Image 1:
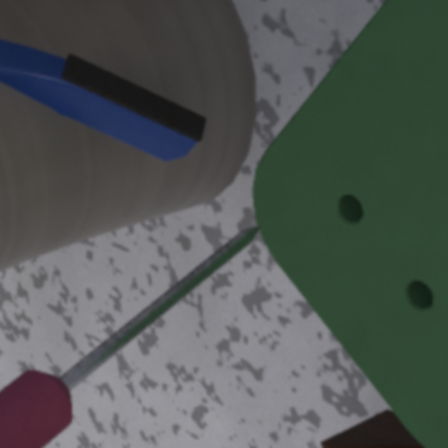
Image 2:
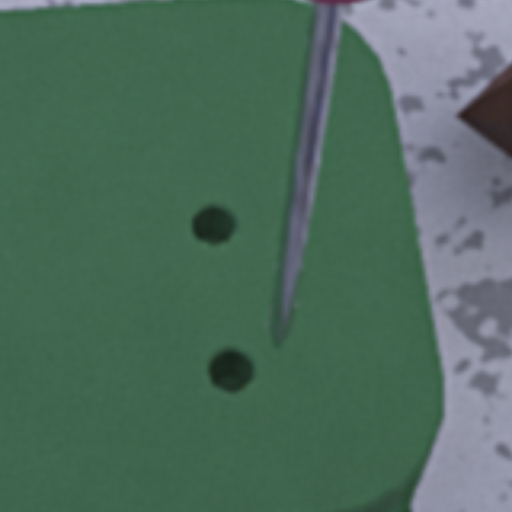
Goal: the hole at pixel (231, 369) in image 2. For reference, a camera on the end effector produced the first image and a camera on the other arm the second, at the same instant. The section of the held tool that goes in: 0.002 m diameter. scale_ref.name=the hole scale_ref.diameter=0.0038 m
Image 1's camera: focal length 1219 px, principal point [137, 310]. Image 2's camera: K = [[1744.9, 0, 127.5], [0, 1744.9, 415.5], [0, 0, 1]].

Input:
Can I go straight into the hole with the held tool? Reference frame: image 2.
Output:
Not yet. Swing the held tool's tail end 8° toward the viewer, pivoting on its tip. Move the held tool 3 mm to the left and 4 mm away from the viewer. Then push it straight in.
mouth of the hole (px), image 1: [349, 209]
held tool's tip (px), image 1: [259, 225]
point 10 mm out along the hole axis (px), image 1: [299, 238]
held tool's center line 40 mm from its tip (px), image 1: [40, 403]
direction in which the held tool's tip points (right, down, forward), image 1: [0.64, -0.51, 0.57]
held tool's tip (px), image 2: [277, 348]
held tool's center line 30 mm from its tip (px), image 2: [318, 69]
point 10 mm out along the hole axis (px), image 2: [238, 311]
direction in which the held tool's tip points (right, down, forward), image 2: [-0.01, 0.54, 0.84]
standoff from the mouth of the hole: 12 mm
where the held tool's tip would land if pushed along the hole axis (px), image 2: [266, 415]
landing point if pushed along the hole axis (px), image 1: [319, 193]
